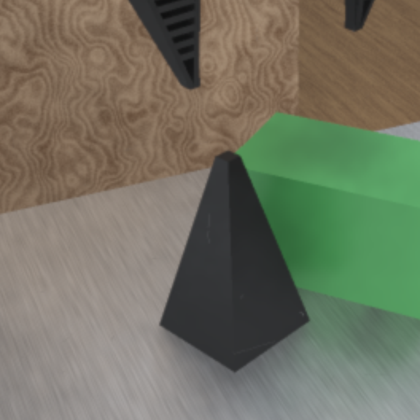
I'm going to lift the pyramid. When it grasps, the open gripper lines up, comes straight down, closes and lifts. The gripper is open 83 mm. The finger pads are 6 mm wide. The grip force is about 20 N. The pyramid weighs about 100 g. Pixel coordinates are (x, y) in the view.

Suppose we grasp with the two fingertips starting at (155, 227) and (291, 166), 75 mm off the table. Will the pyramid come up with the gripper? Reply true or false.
true
